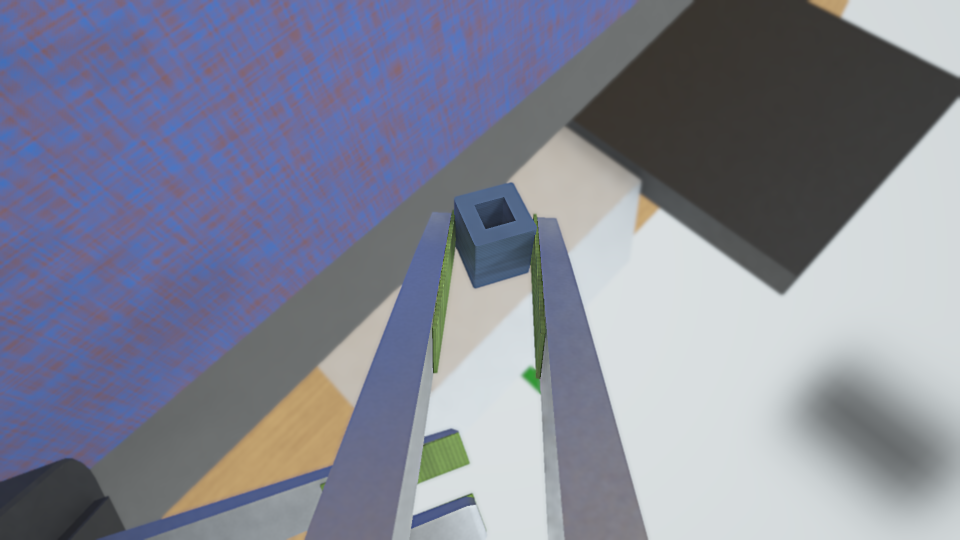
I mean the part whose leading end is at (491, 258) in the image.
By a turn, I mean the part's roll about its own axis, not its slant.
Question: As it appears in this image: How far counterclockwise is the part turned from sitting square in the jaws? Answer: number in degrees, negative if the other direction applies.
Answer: 23.3
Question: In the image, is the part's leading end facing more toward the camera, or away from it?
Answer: away
